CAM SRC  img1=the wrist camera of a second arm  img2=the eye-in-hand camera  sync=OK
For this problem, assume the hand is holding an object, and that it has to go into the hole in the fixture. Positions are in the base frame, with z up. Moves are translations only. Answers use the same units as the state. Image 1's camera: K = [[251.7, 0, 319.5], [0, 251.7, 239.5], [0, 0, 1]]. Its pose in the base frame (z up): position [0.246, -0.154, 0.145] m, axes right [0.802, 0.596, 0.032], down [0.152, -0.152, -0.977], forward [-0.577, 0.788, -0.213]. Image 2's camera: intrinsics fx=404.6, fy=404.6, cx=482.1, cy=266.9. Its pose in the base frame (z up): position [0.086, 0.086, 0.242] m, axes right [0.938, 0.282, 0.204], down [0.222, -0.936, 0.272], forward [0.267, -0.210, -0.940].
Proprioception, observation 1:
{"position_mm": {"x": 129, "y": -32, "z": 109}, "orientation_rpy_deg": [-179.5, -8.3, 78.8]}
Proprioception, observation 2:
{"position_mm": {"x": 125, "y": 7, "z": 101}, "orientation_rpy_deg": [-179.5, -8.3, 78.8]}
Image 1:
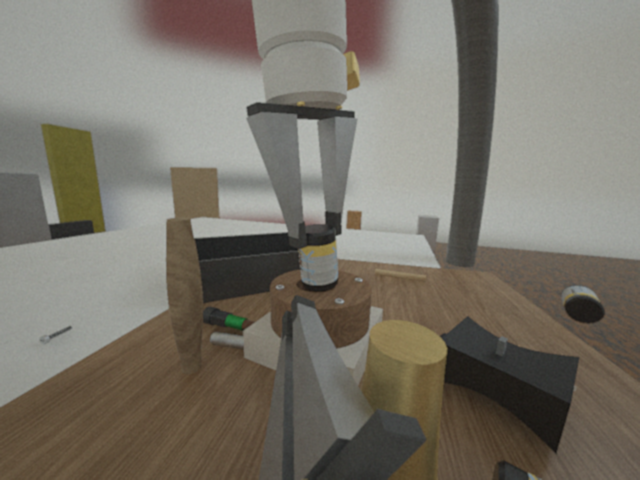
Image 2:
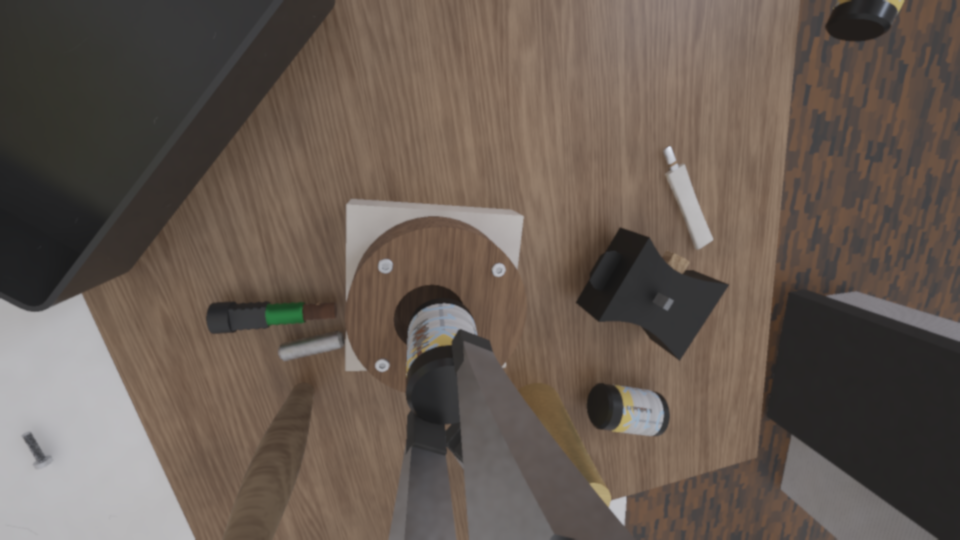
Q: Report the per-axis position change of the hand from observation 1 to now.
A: {"x": -4, "y": 39, "z": -8}

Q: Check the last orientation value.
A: [-179.5, -8.3, 78.8]

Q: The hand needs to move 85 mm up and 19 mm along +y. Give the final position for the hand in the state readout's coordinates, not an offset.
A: {"x": 125, "y": 26, "z": 186}

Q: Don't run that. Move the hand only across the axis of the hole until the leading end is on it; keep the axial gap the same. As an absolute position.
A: {"x": 119, "y": 8, "z": 101}
